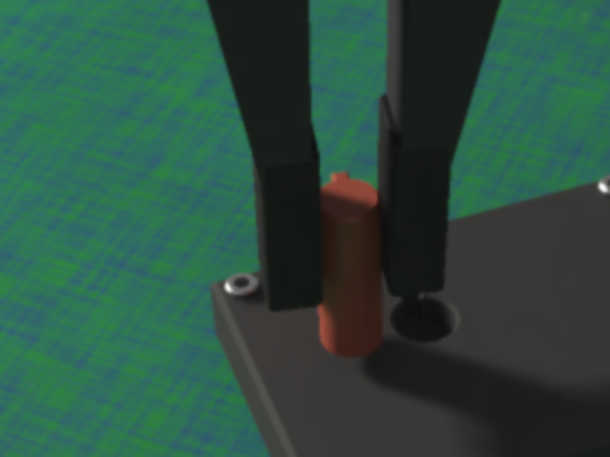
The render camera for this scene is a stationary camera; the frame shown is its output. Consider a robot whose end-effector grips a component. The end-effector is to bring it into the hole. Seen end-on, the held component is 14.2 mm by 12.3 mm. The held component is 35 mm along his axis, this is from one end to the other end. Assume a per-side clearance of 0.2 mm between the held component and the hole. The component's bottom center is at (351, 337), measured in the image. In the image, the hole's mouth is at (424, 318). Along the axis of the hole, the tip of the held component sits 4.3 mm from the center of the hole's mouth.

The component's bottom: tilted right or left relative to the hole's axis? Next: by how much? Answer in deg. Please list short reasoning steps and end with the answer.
Bottom at (351, 337)
30 mm back along its center line: (347, 219)
If it were straight, that would be at (349, 221)
The difference has a component of 1.4 px left
At about 5.49 px/mm, that's 1.4 / 5.49 = 0.3 mm
Its top leans asin(0.3 / 30) = 1° that way, so its bottom points right
=> 1° right
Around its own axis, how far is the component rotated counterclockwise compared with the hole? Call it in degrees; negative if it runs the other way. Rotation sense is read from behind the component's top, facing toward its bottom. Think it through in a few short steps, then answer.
Across its bottom, its midline runs from (324, 341) to (379, 334)
Matched to the hole, that would run from (325, 345) to (378, 330)
So it's rolled about 11° clockwise
=> -11
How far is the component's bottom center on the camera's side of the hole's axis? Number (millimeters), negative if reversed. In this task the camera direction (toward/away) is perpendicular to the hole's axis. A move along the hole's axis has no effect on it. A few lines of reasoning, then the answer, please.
Bottom at (351, 337), hole at (424, 318)
Gap along the axis ≈ 4.3 mm
Pushed straight in, it lands at (352, 353)
Its miss has a component of 34.7 px closer to the camera
Scale that way ≈ 3.54 px/mm
Offset = 34.7 / 3.54 = 9.8 mm
=> +9.8
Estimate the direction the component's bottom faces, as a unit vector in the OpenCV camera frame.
[0.08, 0.72, 0.69]
